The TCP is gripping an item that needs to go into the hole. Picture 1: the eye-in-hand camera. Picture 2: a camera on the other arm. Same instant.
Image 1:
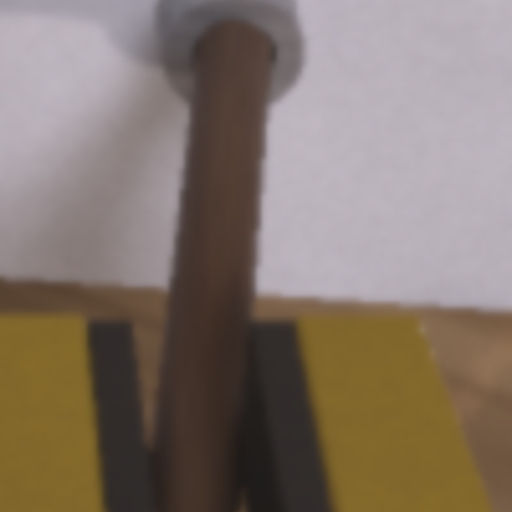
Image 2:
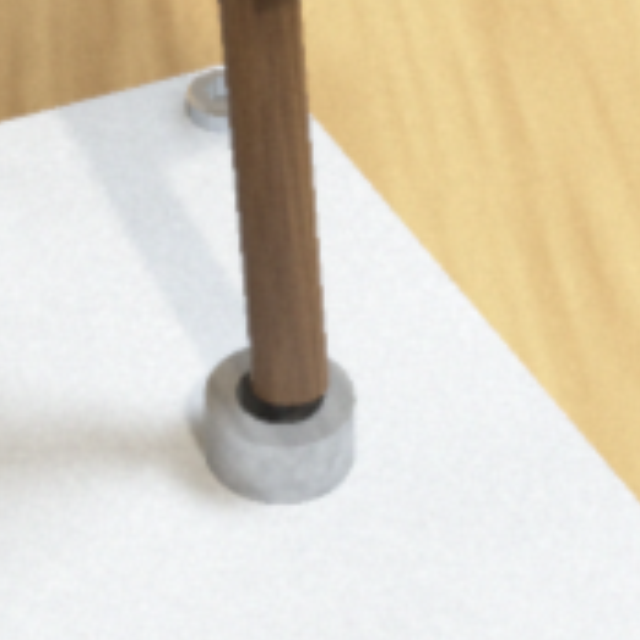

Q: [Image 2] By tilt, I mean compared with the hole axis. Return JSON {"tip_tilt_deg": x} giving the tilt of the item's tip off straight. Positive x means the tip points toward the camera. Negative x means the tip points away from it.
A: {"tip_tilt_deg": 8}
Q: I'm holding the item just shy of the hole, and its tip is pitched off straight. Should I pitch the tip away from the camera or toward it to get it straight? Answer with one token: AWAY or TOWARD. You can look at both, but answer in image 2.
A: AWAY
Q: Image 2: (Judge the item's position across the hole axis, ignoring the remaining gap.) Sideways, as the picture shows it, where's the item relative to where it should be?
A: Too far right
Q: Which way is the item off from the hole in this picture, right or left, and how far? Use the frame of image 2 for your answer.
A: Right, 0.7 mm
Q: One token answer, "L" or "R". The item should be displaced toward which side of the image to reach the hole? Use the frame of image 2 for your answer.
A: L
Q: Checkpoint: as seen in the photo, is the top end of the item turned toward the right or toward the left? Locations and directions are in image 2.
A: left
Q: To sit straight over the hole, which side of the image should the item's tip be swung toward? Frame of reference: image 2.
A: Left
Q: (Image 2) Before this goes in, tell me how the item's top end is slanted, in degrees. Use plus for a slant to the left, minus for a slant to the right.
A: +5°
